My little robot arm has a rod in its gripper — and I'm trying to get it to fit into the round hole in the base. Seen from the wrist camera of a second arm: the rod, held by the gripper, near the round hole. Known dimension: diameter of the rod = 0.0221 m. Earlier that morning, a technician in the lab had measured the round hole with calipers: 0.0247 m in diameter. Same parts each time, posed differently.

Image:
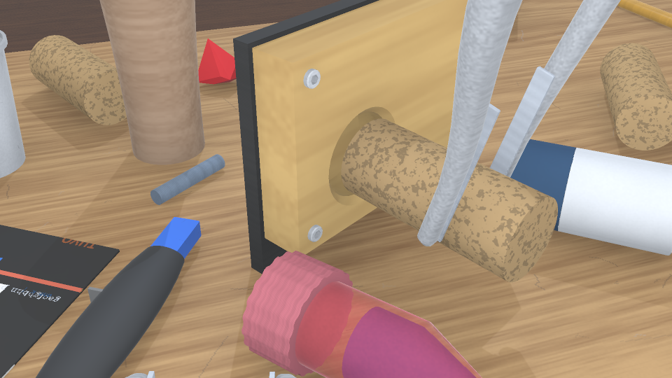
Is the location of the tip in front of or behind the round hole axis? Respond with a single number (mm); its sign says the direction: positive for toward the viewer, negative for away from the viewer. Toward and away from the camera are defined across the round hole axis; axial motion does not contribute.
-0.1

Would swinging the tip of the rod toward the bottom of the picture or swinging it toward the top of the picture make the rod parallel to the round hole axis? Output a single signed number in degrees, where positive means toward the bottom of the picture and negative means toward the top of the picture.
3

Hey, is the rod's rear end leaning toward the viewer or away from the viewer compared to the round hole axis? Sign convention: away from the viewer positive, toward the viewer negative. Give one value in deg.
-2

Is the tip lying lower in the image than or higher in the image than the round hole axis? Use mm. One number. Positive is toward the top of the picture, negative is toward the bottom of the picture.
0.7
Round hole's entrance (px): (364, 156)
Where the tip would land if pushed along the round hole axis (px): (365, 154)

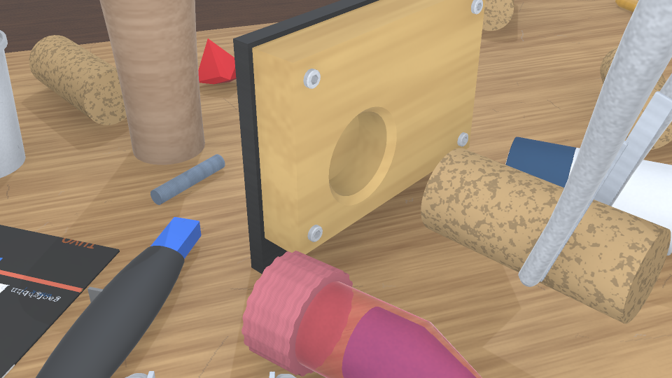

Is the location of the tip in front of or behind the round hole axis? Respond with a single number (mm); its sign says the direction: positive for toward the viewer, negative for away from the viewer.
0.5

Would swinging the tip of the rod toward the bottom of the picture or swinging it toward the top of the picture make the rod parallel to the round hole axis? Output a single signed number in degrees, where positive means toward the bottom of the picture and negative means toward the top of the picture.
0

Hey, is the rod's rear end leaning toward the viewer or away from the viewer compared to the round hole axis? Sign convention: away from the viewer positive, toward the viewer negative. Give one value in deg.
0

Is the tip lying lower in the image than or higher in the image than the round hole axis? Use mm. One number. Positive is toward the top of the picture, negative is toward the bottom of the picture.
1.0
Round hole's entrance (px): (364, 156)
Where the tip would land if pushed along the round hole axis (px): (364, 153)

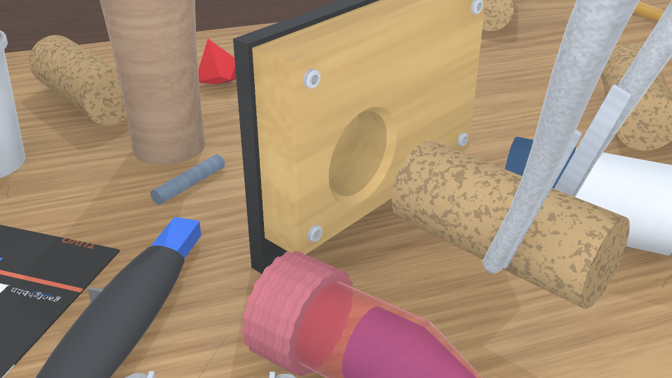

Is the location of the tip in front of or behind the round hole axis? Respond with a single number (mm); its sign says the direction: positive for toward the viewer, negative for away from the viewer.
0.0

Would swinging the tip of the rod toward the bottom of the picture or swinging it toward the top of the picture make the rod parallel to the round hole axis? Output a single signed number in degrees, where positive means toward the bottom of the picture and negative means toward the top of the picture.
0

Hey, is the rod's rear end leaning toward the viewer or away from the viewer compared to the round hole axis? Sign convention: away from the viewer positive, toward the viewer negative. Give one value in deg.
0

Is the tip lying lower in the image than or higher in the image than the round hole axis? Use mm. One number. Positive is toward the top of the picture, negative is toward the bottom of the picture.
0.0
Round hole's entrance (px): (364, 156)
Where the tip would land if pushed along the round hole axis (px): (364, 156)

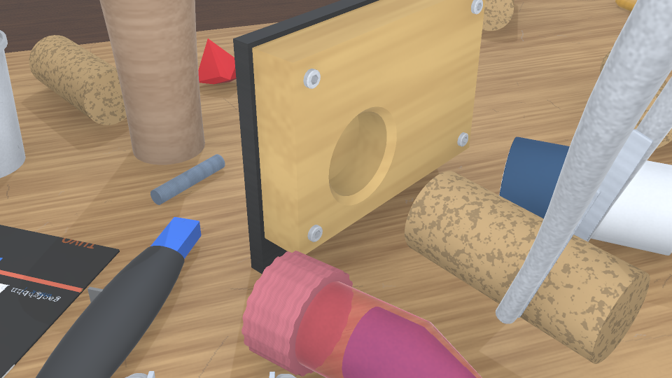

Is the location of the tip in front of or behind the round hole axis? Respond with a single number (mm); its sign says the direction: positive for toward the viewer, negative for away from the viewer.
1.3

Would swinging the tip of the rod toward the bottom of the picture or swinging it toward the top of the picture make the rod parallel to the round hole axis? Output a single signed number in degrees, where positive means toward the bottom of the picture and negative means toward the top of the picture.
4

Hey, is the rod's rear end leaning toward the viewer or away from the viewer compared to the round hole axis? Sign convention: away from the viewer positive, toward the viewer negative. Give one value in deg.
-2

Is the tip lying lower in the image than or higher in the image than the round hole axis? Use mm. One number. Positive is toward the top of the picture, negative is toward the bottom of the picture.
-5.4
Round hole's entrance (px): (364, 156)
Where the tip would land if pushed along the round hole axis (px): (353, 173)

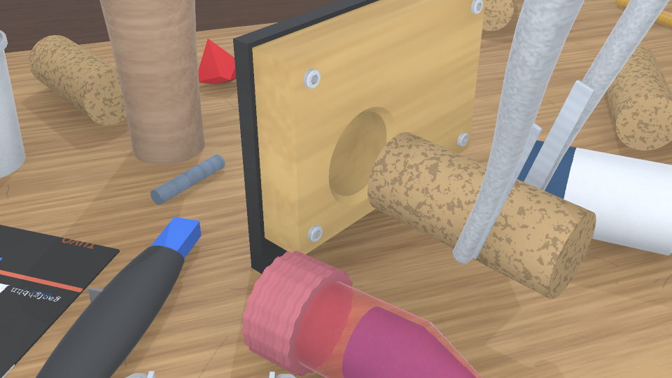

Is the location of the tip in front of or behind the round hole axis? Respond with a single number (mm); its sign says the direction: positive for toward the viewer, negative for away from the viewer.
0.4

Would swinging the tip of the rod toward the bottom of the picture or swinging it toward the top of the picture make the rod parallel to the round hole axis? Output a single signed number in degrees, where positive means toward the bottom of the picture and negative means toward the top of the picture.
1

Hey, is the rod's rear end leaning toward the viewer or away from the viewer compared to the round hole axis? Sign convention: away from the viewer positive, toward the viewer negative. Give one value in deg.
2

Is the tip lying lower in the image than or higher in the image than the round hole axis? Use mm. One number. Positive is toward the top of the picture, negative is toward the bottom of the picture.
-0.3
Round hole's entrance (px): (364, 156)
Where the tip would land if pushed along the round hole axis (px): (363, 157)

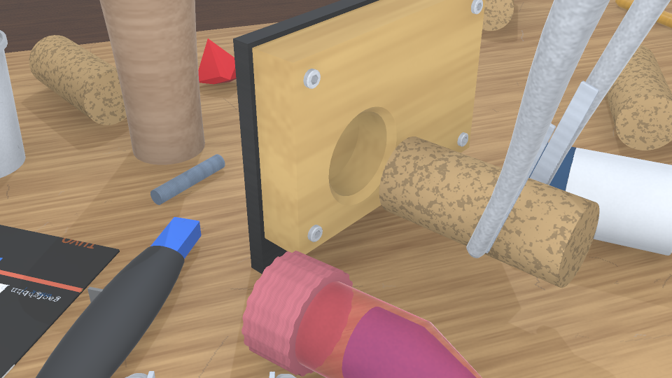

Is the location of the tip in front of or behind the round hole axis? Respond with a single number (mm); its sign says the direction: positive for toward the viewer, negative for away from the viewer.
-8.3

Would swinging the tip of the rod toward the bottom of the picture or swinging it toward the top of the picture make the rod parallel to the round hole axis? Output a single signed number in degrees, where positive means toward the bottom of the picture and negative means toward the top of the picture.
-2

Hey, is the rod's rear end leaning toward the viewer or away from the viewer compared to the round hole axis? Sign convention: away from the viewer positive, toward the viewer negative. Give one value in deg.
2

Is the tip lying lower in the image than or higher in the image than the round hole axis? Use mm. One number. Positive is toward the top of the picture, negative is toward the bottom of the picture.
-0.1
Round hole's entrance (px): (364, 156)
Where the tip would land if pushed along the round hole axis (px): (378, 163)

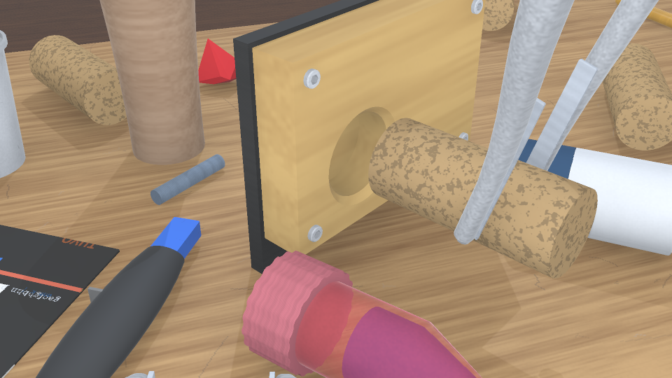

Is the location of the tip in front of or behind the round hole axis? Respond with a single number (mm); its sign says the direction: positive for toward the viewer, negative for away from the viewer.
0.7

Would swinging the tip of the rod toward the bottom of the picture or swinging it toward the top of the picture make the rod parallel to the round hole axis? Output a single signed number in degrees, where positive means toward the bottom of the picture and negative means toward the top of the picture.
0

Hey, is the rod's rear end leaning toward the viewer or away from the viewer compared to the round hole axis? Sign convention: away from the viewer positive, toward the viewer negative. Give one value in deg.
0

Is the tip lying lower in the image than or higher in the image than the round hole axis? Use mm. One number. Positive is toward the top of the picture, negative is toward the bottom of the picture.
3.2
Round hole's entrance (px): (364, 156)
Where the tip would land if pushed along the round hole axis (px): (367, 145)

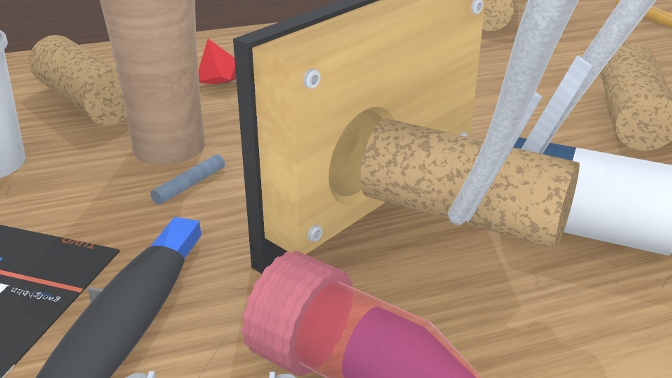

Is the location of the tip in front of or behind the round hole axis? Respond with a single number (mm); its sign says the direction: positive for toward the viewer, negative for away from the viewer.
-1.9

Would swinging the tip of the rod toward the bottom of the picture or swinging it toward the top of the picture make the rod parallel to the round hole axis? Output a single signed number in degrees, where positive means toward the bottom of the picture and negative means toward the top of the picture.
-9

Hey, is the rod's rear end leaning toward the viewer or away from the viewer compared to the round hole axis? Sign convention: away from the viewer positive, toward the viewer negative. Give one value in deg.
12

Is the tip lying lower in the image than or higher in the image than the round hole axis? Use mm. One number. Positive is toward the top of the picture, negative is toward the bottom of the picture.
1.2
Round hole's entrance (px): (364, 156)
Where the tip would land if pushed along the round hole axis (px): (369, 154)
